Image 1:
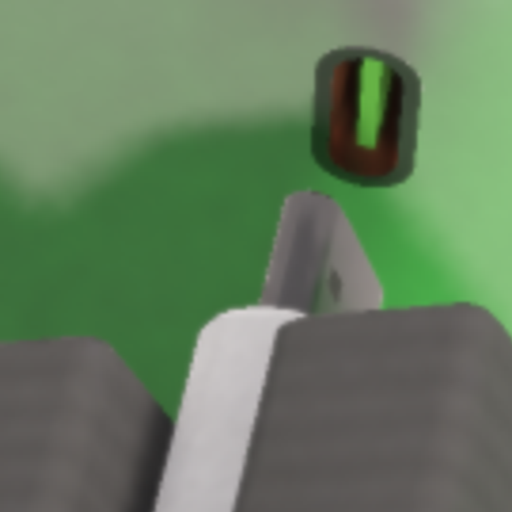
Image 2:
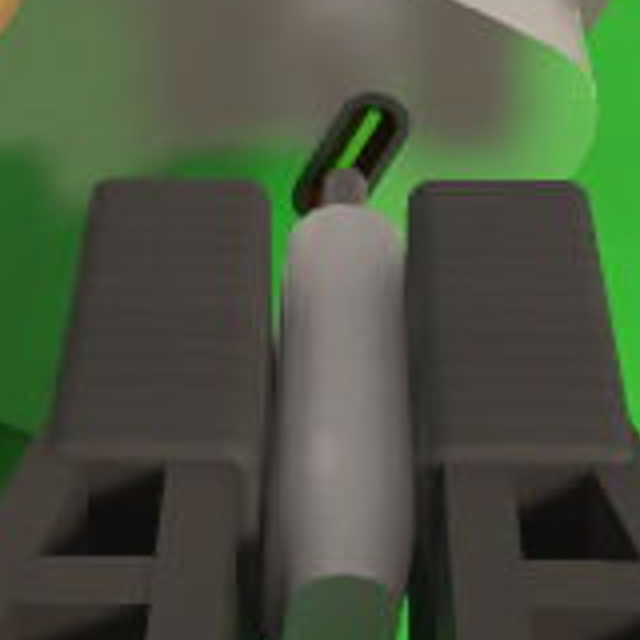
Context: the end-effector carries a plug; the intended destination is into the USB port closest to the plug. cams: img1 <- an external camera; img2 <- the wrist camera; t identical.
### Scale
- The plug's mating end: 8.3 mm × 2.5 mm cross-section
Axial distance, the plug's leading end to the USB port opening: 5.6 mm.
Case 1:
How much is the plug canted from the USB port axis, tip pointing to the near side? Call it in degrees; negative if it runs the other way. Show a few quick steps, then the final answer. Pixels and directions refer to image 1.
If it were straight, the plug would be seen about 58° from end-on
It's seen about 58° from end-on
Its rear end leans 58 - 58 = 0°
So: 0

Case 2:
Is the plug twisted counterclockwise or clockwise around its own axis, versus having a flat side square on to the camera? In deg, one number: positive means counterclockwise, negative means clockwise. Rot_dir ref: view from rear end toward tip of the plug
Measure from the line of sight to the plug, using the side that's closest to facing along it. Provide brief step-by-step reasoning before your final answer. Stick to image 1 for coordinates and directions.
Across its tip, its midline runs from (307, 244) to (363, 243)
Square to the camera, that would run from (306, 236) to (364, 250)
So it's rolled about 25° counterclockwise
So: 25

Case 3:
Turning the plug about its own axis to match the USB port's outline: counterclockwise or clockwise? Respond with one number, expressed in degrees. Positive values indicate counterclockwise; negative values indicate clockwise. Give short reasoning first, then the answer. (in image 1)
Across its tip, its midline runs from (307, 244) to (363, 243)
Matched to the USB port, that would run from (306, 238) to (364, 249)
So it's rolled about 20° counterclockwise
So: -20

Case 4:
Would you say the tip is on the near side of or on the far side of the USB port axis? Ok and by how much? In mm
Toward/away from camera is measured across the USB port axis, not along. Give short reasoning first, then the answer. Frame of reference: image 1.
Image 1: tip at (335, 243), USB port at (365, 117)
Image 2: tip at (338, 225), USB port at (350, 161)
Let g be the gap along the axis, d the offset away from image 1's camera, and s the offset to the right in image 1
s ≈ 0.0 mm
In image 1 it looks 5.4 mm out along the axis: 0.83 g + 0.56 d = 5.4
In image 2 it looks -0.7 mm across the axis (right is positive): -0.55 d + 0.83 s = -0.7
Solving: g = 5.6 mm, d = 1.3 mm
So: 1.3 mm to the far side

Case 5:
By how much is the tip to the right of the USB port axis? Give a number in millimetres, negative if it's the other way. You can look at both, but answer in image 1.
0.0

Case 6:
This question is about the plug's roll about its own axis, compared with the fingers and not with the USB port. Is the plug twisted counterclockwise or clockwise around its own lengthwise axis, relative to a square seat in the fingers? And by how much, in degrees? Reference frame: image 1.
8 deg clockwise

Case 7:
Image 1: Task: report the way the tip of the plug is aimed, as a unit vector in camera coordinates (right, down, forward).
[0.21, -0.82, 0.54]

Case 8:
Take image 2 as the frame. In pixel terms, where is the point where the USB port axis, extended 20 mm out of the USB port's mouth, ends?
(351, 349)

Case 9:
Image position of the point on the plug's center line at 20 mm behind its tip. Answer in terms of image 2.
(337, 428)

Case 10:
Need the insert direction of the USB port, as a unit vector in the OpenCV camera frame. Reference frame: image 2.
[0.02, -0.55, 0.84]

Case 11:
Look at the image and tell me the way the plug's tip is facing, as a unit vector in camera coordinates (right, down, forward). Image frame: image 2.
[0.02, -0.55, 0.84]

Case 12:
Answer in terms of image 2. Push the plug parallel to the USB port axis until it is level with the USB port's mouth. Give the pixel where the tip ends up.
(338, 177)

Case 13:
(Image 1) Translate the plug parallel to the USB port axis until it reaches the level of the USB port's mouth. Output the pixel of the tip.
(361, 134)

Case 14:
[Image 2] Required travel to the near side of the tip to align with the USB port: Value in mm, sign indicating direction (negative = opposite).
1.1

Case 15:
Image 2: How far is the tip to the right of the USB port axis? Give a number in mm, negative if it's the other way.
-0.7

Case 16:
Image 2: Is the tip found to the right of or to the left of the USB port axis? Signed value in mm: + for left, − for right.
0.7
